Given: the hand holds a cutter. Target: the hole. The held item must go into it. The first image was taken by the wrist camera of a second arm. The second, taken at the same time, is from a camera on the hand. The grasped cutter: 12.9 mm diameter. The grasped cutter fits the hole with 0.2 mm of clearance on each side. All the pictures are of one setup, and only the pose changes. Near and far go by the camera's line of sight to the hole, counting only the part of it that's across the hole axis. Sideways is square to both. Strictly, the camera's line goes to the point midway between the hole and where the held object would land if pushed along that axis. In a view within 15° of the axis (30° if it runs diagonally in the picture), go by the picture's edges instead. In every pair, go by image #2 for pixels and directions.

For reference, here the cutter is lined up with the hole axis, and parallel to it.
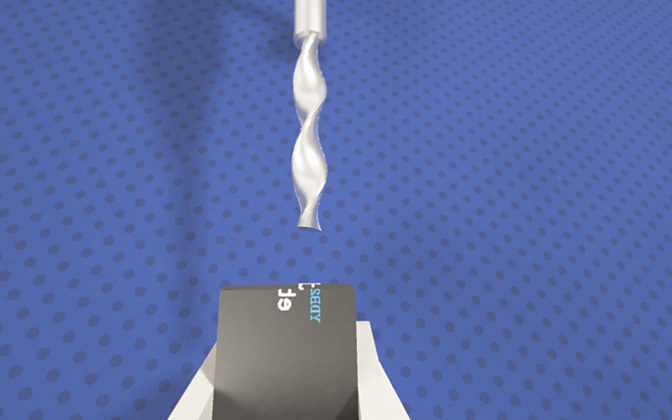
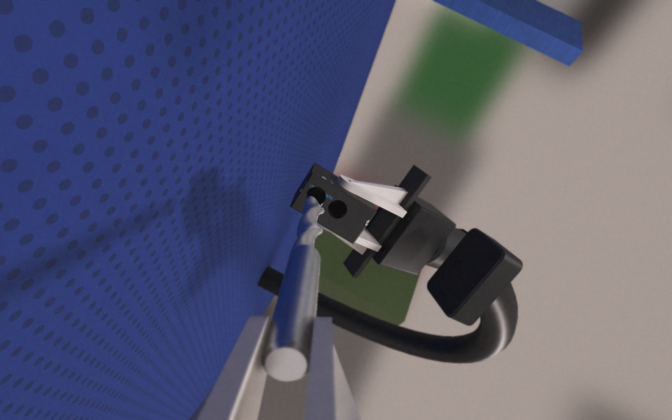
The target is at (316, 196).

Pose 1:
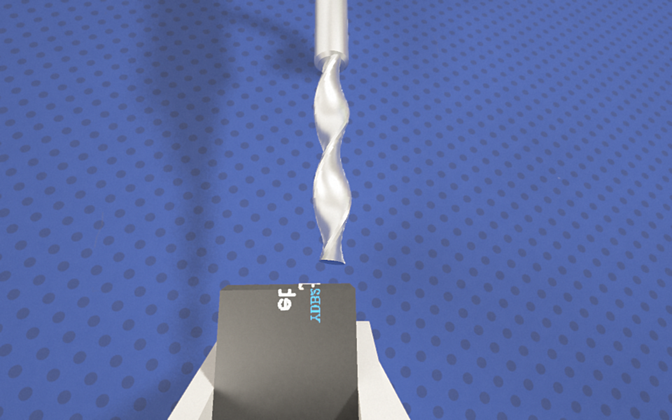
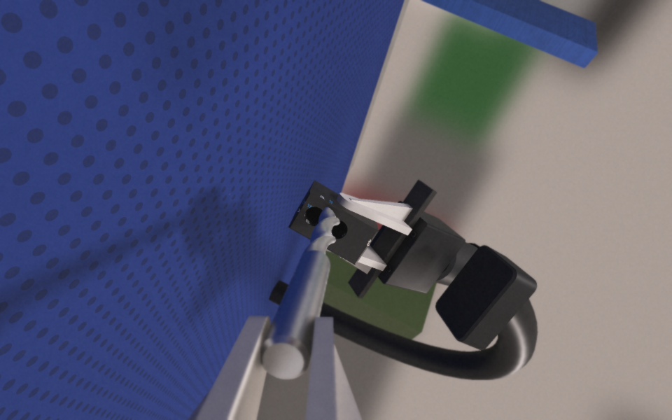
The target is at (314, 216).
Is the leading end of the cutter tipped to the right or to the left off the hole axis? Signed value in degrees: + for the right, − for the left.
3
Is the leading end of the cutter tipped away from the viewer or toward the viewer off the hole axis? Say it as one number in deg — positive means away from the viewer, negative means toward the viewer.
1
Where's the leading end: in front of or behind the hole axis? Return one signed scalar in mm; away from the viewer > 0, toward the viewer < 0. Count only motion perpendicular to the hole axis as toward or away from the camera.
-4.9
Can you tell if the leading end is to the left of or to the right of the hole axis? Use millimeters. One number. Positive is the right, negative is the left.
9.9
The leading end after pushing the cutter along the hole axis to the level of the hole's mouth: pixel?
(331, 212)

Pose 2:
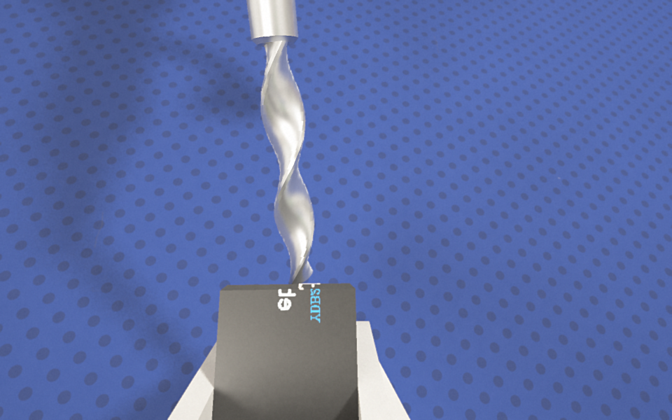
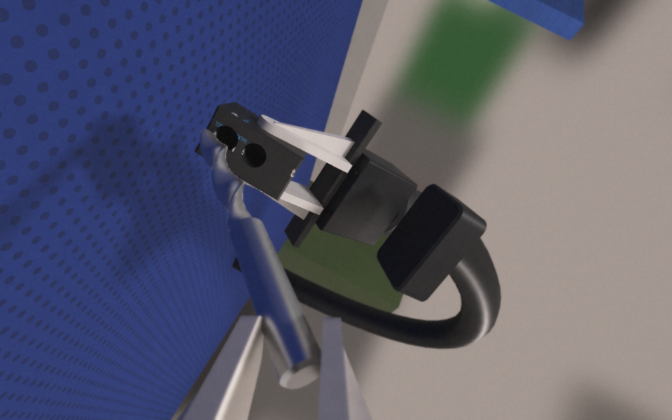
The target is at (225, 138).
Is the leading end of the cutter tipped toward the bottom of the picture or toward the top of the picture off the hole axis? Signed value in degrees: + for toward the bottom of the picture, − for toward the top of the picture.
-28
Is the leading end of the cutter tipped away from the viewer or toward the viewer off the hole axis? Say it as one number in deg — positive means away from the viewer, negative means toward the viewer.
17
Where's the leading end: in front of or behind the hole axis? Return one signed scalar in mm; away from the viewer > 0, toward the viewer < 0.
6.1
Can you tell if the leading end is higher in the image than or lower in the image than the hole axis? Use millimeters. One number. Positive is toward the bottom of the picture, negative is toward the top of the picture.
-3.2
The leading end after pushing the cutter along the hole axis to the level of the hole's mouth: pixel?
(212, 137)
